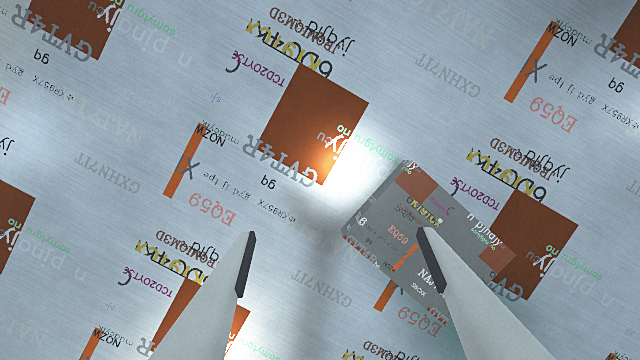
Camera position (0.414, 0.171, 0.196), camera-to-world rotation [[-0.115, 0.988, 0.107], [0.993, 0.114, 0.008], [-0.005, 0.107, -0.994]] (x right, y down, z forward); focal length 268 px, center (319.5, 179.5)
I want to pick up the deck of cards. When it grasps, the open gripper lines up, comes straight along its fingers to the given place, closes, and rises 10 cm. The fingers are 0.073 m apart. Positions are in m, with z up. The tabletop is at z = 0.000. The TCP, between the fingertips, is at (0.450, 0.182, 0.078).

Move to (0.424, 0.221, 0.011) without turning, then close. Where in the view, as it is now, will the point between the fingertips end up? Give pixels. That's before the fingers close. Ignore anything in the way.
(390, 172)

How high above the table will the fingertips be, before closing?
0.011 m

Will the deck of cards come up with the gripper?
No
